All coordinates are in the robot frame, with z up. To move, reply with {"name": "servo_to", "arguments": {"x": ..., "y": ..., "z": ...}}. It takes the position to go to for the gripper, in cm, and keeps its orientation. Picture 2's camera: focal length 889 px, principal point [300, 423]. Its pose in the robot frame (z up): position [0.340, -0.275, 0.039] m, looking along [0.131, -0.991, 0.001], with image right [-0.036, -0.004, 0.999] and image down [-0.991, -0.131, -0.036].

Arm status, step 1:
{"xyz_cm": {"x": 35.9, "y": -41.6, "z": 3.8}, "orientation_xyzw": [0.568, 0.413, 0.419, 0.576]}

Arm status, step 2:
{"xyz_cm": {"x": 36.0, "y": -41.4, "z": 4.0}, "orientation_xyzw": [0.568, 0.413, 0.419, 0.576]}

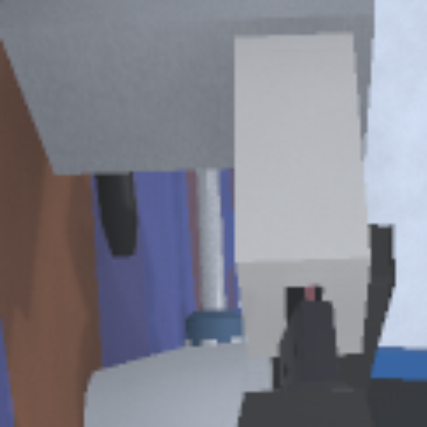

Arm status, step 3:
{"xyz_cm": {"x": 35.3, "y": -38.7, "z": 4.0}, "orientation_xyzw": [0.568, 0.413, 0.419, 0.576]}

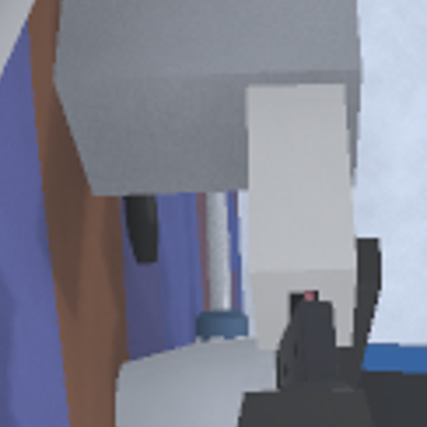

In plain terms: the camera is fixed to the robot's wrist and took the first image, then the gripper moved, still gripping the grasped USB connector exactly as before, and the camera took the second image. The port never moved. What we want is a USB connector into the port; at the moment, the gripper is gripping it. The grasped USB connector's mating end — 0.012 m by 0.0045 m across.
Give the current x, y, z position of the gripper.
{"x": 35.3, "y": -38.7, "z": 4.0}
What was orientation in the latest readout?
[0.568, 0.413, 0.419, 0.576]
